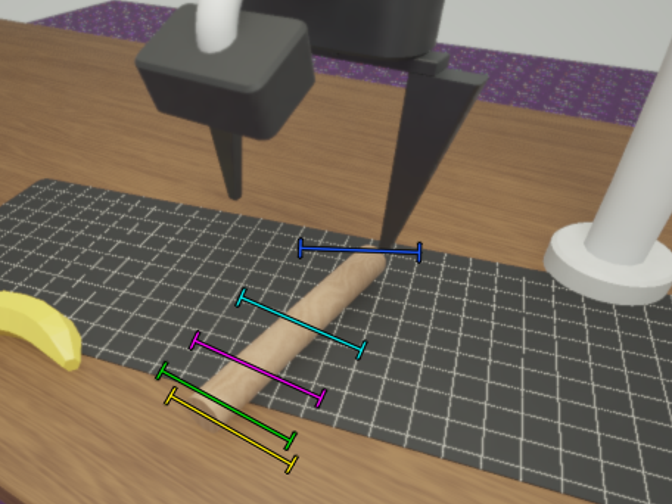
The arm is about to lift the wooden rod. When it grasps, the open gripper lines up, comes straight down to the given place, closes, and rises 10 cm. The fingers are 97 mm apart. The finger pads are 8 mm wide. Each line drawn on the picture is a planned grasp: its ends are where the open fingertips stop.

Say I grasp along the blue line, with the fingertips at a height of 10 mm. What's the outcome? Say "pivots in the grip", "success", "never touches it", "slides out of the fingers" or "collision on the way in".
never touches it
